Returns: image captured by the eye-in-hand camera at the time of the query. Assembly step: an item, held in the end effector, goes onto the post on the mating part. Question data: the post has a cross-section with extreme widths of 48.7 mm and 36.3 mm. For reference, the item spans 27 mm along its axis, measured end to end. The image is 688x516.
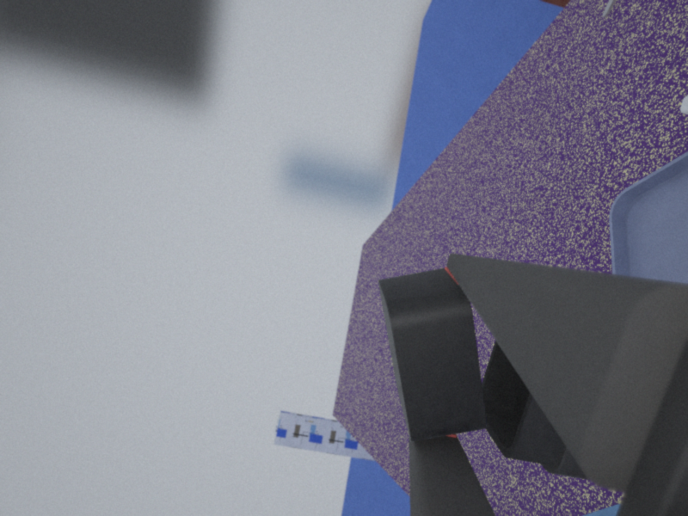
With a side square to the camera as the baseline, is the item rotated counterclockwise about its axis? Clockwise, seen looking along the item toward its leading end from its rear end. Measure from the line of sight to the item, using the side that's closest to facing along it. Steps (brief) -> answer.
Across its leading end, its midline runs from [453, 276] to [471, 405]
Square to the camera, that would run from [446, 275] to [480, 416]
So it's rolled about 26° clockwise
Answer: No
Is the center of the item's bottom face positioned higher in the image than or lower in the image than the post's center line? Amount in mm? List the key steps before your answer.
Leading end at [462, 343], post at [507, 380]
Gap along the axis ≈ 22.0 mm
Pushed straight on, it lands at [515, 354]
Its miss has a component of 27.7 px up in the image
Scale that way ≈ 2.58 px/mm
Offset = 27.7 / 2.58 = 10.7 mm
Answer: Higher, 10.7 mm
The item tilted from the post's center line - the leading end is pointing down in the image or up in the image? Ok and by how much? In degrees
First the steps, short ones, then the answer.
Leading end at [462, 343]
20 mm back along its center line: [411, 352]
If it were straight, that would be at [413, 333]
The difference has a component of 18.9 px down in the image
At about 2.64 px/mm, that's 18.9 / 2.64 = 7.2 mm
Its rear end leans asin(7.2 / 20) = 21° that way, so its leading end points up in the image
Answer: Up, 21 deg
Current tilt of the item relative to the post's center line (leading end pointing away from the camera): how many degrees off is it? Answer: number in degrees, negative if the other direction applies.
-12
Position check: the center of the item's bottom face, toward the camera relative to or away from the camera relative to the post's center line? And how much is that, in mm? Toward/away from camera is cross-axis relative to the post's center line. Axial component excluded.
Toward, 3.7 mm
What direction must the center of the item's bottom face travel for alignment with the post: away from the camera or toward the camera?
Away
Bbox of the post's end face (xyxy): [473, 308, 551, 464]
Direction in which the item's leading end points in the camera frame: [0.98, -0.18, -0.03]
